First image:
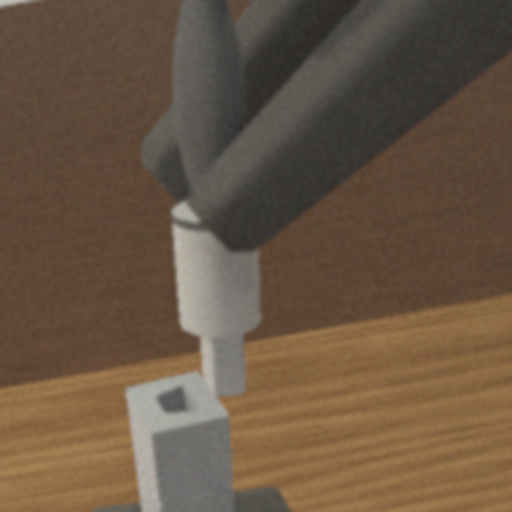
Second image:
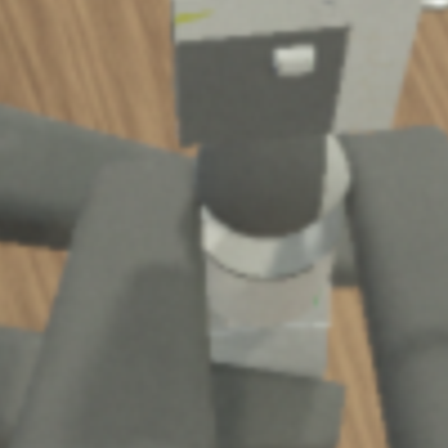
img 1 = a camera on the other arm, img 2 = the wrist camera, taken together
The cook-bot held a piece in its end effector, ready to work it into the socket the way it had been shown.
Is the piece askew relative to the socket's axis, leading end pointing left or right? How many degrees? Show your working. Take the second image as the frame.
Leading end at (260, 306)
30 mm back along its center line: (278, 128)
If it were straight, that would be at (248, 119)
The difference has a component of 29.2 px right
At about 19.69 px/mm, that's 29.2 / 19.69 = 1.5 mm
Its tail end leans asin(1.5 / 30) = 3° that way, so its leading end points left
Answer: Left, 3 deg
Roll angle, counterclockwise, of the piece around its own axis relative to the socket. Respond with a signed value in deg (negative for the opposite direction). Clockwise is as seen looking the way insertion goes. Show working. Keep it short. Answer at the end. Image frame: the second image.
Across its leading end, its midline runs from (227, 308) to (292, 303)
Matched to the socket, that would run from (227, 308) to (292, 304)
So it's rolled about 1° counterclockwise
Answer: +1
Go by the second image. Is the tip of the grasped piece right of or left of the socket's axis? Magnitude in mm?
Right, 0.1 mm
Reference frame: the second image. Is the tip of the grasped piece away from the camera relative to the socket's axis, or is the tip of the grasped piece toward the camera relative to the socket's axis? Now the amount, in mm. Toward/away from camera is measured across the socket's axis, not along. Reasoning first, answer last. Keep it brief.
The second image: leading end at (260, 306), socket at (254, 242)
The first image: leading end at (223, 387), socket at (175, 401)
Let g be the gap along the axis, d the offset away from the second image's camera, and s the offset to the right in the second image
s ≈ 0.1 mm
In the second image it looks -4.3 mm out along the axis: 0.36 g + 0.93 d = -4.3
In the first image it looks 0.8 mm out along the axis: 0.88 g - 0.1 d + 0.47 s = 0.8
Solving: g = 0.3 mm, d = -4.7 mm
Answer: Toward, 4.7 mm
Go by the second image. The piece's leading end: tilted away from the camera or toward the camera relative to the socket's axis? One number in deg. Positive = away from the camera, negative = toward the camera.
+1
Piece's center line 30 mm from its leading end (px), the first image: (205, 25)
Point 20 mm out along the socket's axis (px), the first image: (154, 183)
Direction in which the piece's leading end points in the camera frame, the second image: [0.09, 0.34, 0.94]
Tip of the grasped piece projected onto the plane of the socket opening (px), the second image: (260, 307)
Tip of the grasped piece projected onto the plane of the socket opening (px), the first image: (223, 390)
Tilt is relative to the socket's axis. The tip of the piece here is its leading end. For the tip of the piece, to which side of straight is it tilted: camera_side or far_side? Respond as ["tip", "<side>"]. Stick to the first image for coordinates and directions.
["tip", "camera_side"]
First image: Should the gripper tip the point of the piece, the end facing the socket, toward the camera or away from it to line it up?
Away from it
